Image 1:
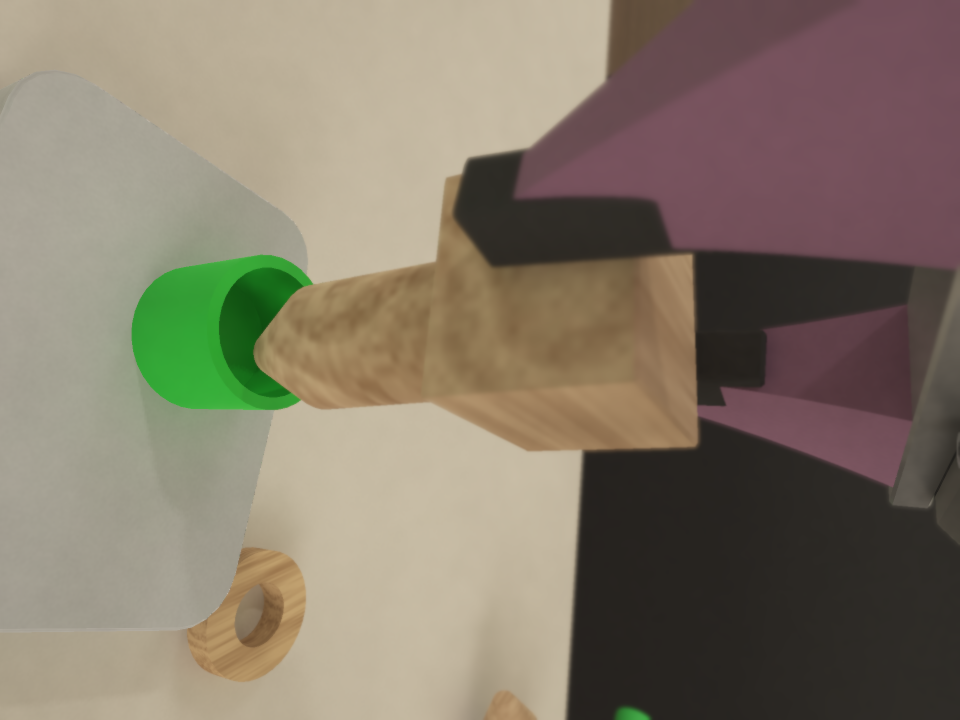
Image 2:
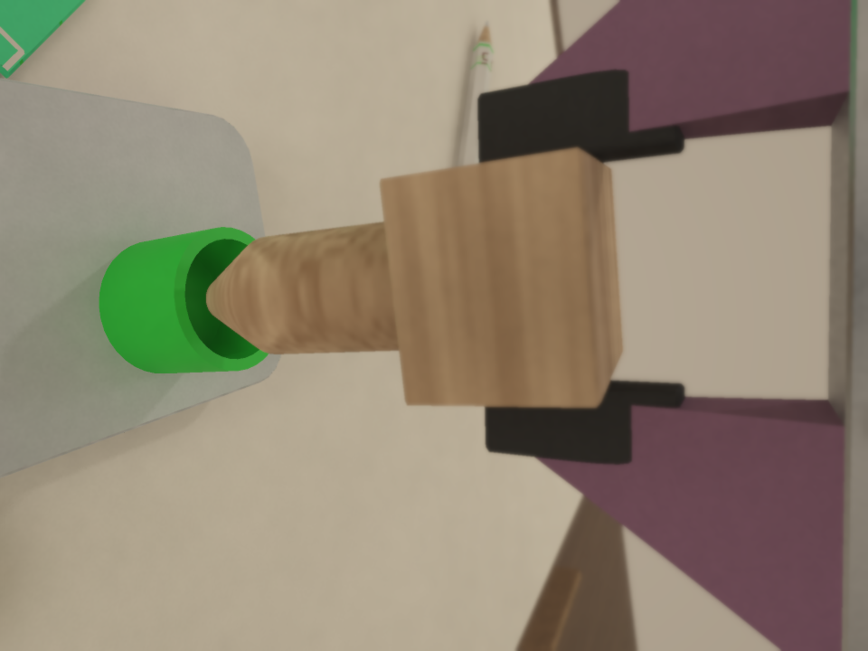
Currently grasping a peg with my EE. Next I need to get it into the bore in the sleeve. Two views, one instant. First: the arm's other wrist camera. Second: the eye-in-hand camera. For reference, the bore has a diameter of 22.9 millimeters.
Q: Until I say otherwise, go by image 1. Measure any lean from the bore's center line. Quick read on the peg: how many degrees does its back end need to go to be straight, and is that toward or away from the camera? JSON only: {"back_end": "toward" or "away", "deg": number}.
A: {"back_end": "toward", "deg": 3}
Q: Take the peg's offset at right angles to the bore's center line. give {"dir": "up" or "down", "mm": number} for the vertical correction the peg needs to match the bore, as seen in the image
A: {"dir": "up", "mm": 3.7}
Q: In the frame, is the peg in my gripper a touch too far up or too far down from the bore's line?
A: down
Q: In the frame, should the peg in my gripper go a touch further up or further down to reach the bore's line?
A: up
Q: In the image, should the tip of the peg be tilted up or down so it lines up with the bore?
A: up
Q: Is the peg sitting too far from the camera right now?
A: No
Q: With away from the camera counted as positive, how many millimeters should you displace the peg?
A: 2.0 mm
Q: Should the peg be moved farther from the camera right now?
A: Yes
